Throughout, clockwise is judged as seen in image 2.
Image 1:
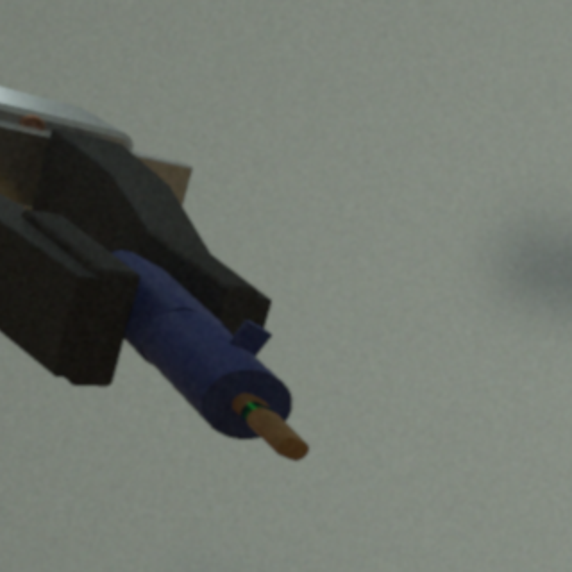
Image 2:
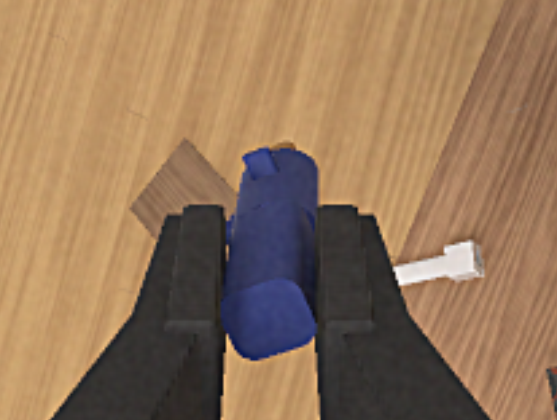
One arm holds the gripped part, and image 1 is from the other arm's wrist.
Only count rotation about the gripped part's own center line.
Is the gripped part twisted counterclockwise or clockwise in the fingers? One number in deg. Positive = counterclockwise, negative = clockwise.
21.9
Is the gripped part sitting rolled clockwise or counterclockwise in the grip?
Counterclockwise
